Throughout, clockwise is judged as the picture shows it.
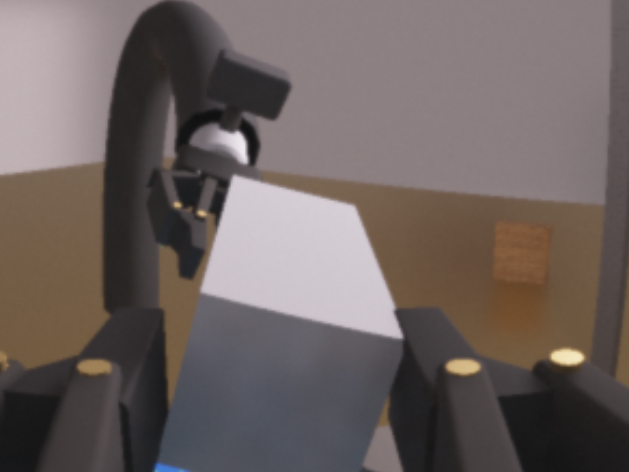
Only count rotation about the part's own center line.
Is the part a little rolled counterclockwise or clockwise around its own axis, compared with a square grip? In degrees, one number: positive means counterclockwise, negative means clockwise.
-14.8
